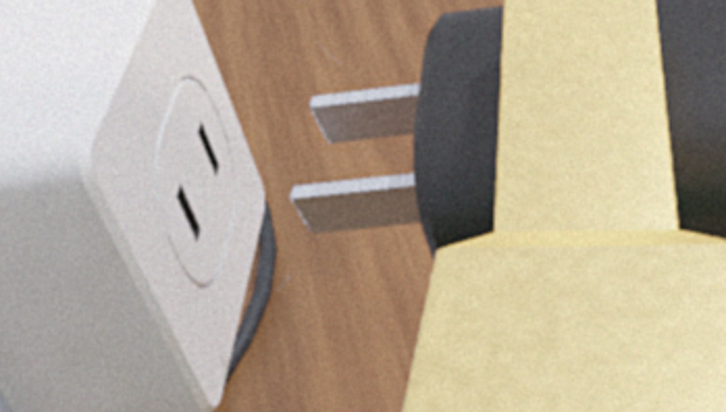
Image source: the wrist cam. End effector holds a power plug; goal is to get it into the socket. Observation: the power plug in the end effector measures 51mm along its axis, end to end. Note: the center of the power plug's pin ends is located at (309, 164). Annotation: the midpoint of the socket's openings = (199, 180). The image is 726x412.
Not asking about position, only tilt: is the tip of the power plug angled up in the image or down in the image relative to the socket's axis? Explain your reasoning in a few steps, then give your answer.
Tip at (309, 164)
30 mm back along its center line: (581, 134)
If it were straight, that would be at (582, 125)
The difference has a component of 8.8 px down in the image
At about 9.46 px/mm, that's 8.8 / 9.46 = 0.9 mm
Its tail end leans asin(0.9 / 30) = 2° that way, so its tip points up in the image
Answer: Up
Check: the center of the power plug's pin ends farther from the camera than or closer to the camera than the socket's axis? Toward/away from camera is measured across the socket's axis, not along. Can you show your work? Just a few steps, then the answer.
Tip at (309, 164), socket at (199, 180)
Gap along the axis ≈ 18.4 mm
Pushed straight in, it lands at (146, 187)
Its miss has a component of 53.3 px closer to the camera
Scale that way ≈ 3.24 px/mm
Offset = 53.3 / 3.24 = 16.5 mm
Answer: Closer
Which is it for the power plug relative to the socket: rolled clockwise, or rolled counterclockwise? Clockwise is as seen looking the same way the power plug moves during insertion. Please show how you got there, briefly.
Across its tip, its midline runs from (299, 216) to (319, 116)
Matched to the socket, that would run from (294, 207) to (323, 125)
So it's rolled about 11° counterclockwise
Answer: Counterclockwise
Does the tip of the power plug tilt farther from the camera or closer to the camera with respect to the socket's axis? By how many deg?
Farther, 6 degrees
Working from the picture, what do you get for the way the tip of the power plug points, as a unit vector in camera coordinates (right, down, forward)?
[-0.98, 0.10, 0.17]
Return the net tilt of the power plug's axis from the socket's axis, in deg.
7 degrees
